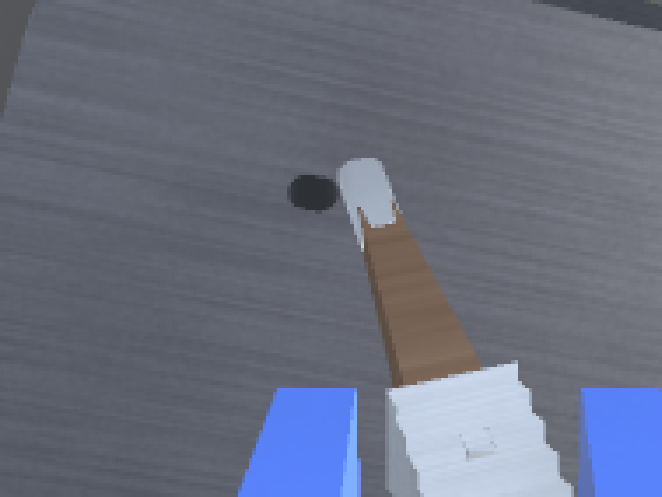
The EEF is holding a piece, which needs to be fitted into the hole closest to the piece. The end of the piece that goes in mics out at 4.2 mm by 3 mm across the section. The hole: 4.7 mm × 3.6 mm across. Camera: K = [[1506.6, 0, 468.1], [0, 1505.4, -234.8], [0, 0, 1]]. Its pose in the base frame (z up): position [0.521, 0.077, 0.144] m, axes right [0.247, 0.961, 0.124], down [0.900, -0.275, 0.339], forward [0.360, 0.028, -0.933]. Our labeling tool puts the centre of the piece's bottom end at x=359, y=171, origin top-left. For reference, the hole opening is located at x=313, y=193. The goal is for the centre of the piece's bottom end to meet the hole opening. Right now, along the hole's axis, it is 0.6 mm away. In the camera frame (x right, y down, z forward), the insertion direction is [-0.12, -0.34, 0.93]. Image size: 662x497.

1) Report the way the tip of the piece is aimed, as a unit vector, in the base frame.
[-0.09, -0.15, -0.98]

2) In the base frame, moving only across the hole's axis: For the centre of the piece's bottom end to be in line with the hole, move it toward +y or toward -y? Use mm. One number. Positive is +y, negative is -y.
-5

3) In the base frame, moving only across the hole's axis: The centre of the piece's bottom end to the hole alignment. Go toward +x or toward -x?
+x

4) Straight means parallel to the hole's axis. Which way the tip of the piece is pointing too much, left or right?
It points too much to the left.

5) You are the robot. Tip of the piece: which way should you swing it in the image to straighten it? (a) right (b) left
a

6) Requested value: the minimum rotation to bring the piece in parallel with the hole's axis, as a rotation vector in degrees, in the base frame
[9, -5, 0]

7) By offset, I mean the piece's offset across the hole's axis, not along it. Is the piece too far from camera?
No

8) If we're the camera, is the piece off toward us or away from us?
toward us

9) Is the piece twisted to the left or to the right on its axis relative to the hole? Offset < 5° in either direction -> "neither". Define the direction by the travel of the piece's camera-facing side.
Left

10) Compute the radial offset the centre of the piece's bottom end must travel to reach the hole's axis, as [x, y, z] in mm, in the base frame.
[1.2, -4.6, 0.0]

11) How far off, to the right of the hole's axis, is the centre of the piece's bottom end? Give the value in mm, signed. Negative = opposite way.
+4

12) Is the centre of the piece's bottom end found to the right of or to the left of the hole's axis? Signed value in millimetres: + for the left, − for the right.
-4

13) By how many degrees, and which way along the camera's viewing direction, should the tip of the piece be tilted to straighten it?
3° away from the camera

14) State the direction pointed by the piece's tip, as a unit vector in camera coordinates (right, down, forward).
[-0.29, -0.37, 0.88]

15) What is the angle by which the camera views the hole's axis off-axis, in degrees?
36°

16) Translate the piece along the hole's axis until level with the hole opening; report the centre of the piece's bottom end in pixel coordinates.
x=359, y=167

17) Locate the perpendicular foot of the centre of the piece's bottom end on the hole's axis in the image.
x=313, y=197
